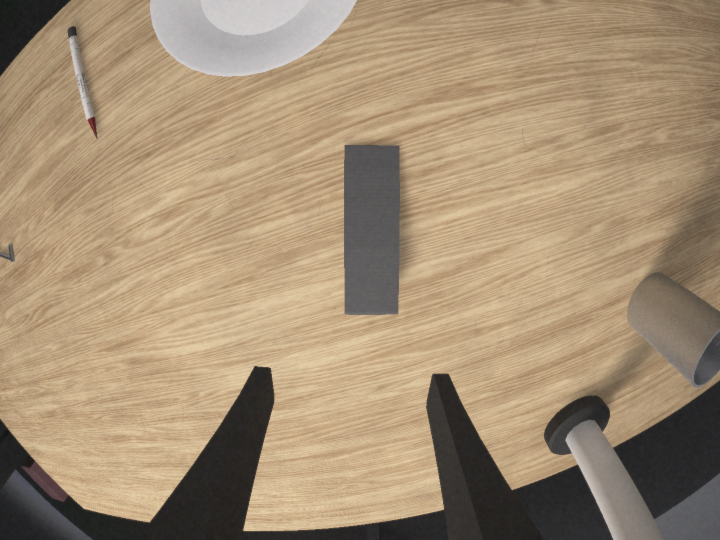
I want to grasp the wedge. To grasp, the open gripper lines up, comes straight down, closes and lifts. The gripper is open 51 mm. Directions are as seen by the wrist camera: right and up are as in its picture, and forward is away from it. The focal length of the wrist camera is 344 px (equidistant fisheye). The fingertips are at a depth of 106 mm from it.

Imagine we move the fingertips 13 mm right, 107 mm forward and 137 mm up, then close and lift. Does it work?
No

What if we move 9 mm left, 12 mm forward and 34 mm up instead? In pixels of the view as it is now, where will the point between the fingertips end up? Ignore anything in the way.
[325, 279]

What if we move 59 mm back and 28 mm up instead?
[339, 339]

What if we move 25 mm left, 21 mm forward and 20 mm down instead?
[290, 416]

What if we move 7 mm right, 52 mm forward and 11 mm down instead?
[368, 373]
